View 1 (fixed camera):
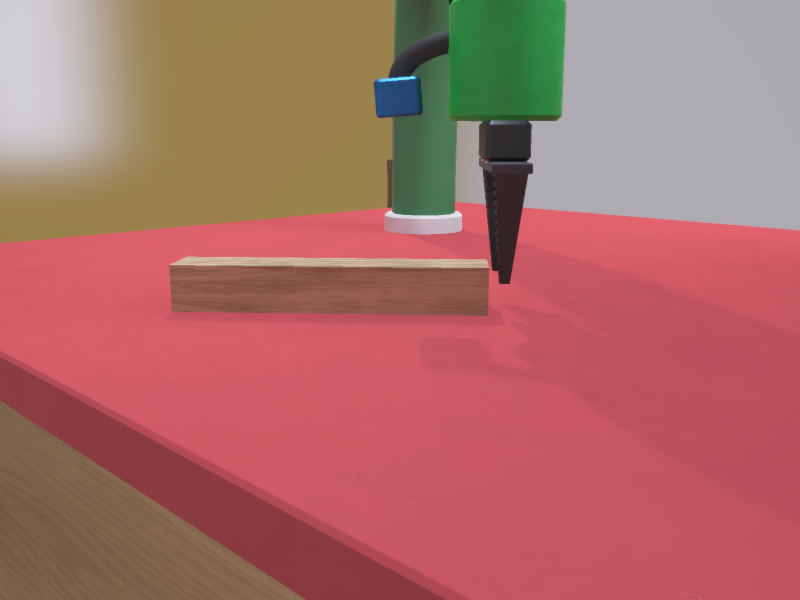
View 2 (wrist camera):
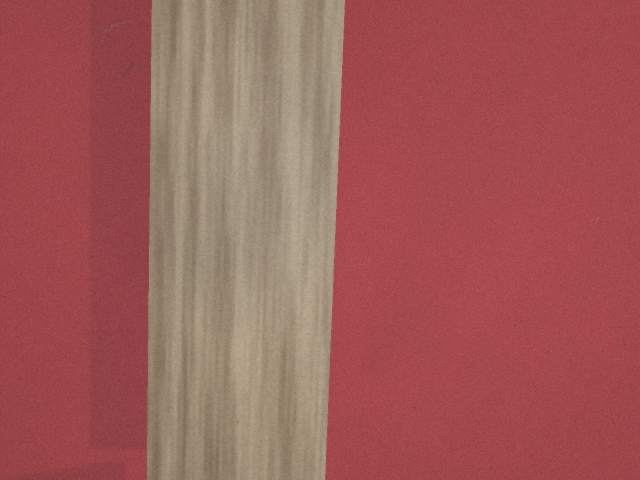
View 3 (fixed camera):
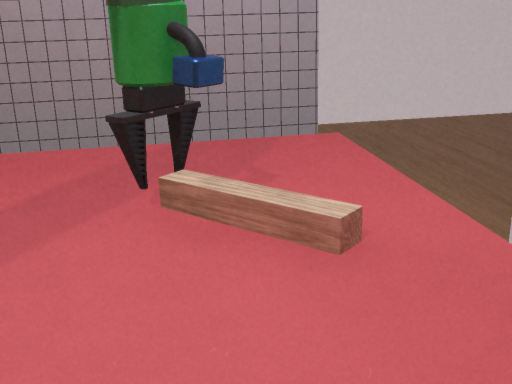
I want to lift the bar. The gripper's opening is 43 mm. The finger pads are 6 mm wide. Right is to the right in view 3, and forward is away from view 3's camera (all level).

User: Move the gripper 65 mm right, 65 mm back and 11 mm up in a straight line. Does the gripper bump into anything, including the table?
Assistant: Yes
